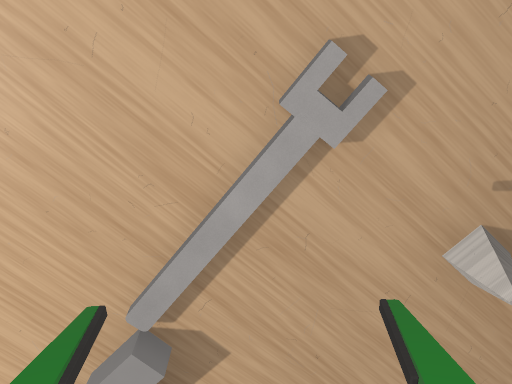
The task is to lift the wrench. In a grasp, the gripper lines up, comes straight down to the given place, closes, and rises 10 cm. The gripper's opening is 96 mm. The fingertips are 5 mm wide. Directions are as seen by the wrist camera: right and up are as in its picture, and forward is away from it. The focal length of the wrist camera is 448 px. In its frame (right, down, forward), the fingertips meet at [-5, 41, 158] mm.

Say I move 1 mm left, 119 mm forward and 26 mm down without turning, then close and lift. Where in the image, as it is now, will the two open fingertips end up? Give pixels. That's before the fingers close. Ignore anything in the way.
[168, 302] and [323, 298]

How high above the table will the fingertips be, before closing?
3 mm

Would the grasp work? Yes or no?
No
